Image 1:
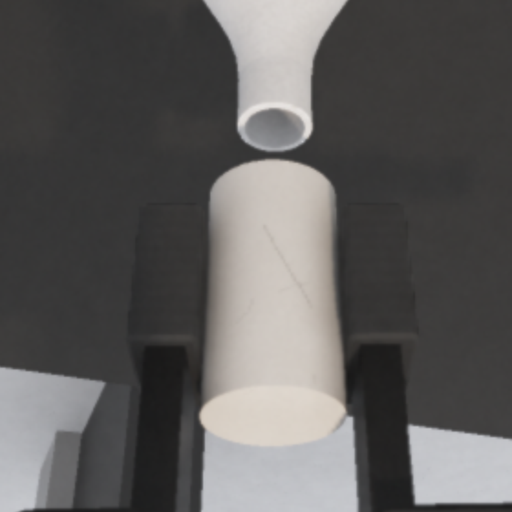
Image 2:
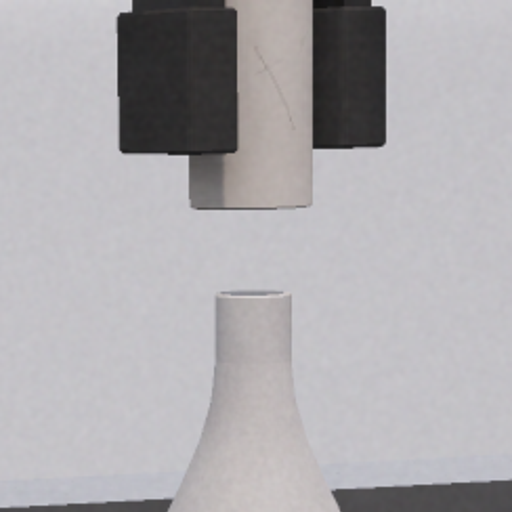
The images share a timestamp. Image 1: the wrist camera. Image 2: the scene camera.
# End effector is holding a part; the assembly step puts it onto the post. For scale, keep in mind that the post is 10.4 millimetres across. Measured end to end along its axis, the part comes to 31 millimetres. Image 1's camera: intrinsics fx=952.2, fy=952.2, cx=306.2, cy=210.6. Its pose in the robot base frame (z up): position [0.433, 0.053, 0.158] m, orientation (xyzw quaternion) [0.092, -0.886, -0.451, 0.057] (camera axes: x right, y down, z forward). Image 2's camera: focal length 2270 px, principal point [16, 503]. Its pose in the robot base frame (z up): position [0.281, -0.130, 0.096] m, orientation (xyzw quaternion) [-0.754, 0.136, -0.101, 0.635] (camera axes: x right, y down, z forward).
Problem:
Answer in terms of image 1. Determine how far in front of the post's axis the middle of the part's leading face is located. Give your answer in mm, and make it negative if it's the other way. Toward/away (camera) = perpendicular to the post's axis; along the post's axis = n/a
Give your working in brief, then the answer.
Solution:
Image 1: leading end at [272, 197], post at [274, 128]
Image 2: leading end at [251, 207], post at [252, 293]
Let g be the gap along the axis, d the offset away from image 1's camera, and s the offset to the right in image 1
s ≈ -0.2 mm
In image 1 it looks 9.3 mm out along the axis: 0.76 g + 0.66 d = 9.3
In image 2 it looks 11.7 mm out along the axis: 1.0 g + 0.07 d - 0.05 s = 11.7
Solving: g = 11.6 mm, d = 0.7 mm
Answer: -0.7
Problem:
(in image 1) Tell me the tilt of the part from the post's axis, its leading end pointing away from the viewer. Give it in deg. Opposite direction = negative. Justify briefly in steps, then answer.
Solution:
Leading end at [272, 197]
30 mm back along its center line: [273, 406]
If it were straight, that would be at [272, 406]
The difference has a component of 0.1 px toward the viewer
At about 3.66 px/mm, that's 0.1 / 3.66 = 0.0 mm
Its tail end leans asin(0.0 / 30) = 0° that way
Answer: 0
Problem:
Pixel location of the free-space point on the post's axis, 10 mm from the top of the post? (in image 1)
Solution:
[274, 184]
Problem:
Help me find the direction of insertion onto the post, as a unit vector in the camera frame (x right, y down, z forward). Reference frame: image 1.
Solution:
[-0.02, -0.81, 0.59]
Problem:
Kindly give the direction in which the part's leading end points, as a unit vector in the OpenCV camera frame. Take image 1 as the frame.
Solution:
[-0.02, -0.81, 0.59]
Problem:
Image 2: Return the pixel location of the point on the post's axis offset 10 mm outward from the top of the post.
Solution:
[252, 219]
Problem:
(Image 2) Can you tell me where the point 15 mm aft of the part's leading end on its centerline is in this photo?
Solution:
[250, 95]
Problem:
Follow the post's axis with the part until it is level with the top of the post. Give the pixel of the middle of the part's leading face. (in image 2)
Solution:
[251, 292]
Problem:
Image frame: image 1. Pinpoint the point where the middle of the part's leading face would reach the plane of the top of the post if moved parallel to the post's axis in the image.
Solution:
[273, 131]
